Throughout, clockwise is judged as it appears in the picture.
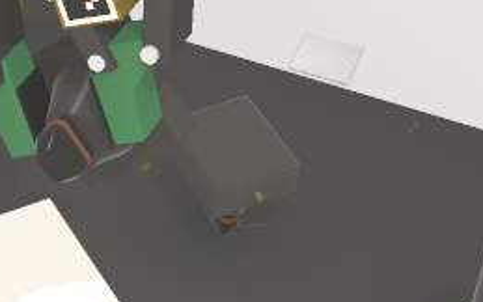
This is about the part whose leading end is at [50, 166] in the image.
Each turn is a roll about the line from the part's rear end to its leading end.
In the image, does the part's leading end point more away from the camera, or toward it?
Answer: toward

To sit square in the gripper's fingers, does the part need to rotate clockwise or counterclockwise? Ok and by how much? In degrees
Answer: 17° clockwise
